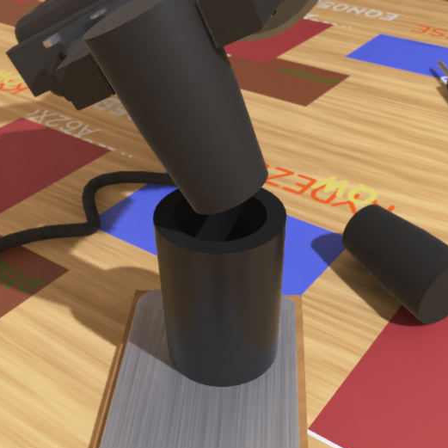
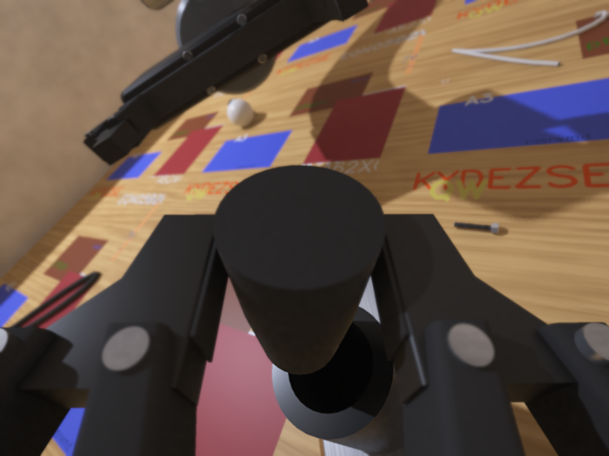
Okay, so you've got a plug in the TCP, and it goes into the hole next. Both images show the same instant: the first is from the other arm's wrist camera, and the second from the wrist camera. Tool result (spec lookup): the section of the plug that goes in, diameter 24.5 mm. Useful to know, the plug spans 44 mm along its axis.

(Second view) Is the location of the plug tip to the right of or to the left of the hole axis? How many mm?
Left, 3.7 mm
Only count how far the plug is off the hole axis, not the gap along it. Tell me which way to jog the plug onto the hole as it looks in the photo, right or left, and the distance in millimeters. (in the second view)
Right, 3.7 millimeters
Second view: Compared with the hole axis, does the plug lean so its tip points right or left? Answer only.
Left
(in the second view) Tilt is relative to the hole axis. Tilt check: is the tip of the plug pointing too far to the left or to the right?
left
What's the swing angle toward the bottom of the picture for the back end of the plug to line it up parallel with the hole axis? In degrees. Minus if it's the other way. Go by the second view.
0.9
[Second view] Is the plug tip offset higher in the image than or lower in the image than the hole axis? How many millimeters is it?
Higher, 4.5 mm
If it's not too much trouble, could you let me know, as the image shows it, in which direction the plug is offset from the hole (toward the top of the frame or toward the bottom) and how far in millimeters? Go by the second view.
Toward the top of the frame, 4.5 mm
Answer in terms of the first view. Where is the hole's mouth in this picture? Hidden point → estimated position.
(219, 213)
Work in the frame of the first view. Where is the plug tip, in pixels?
(229, 189)
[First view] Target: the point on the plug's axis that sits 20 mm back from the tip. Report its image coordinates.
(192, 115)
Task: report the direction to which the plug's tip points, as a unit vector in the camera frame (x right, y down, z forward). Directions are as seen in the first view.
[0.42, 0.70, 0.58]
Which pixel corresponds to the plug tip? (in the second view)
(300, 333)
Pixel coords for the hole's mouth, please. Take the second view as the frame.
(328, 360)
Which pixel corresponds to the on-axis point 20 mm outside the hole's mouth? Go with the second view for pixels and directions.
(297, 335)
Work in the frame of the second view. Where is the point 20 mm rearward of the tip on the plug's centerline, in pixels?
(300, 295)
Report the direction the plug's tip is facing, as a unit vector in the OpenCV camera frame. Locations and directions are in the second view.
[-0.01, 0.68, 0.74]
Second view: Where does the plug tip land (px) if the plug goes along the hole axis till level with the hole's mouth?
(315, 346)
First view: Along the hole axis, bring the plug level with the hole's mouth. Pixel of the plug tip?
(230, 224)
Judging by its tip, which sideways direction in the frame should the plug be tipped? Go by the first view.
Left
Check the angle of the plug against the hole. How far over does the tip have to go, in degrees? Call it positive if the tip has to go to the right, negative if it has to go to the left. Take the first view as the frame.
-24.5°
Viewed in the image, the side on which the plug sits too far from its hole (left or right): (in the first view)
Right
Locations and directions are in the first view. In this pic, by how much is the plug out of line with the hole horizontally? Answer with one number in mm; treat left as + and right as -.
-2.7 mm
